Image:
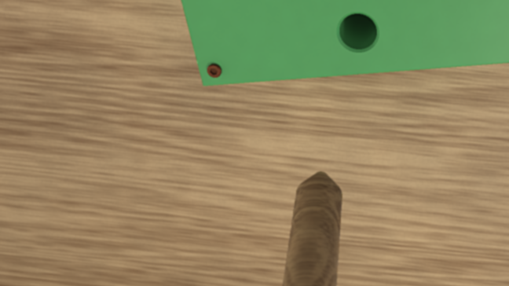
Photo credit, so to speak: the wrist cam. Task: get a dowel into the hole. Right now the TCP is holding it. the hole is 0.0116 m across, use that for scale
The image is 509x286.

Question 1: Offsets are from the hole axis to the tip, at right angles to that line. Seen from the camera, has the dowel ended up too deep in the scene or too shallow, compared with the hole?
Too deep
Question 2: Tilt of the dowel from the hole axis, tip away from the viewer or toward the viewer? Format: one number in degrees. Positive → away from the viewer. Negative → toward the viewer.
-7
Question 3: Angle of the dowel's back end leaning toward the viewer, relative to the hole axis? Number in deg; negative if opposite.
-7
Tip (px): (321, 176)
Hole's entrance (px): (357, 32)
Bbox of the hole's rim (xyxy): [338, 14, 376, 50]
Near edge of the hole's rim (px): (363, 14)
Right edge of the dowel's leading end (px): (327, 177)
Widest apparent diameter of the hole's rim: 38 px
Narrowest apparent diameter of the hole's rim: 36 px
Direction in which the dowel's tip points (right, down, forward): [0.02, -0.60, 0.80]
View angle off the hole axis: 21°
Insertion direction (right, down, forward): [0.10, -0.46, 0.88]
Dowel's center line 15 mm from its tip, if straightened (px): (308, 218)
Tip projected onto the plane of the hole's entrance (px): (357, 53)
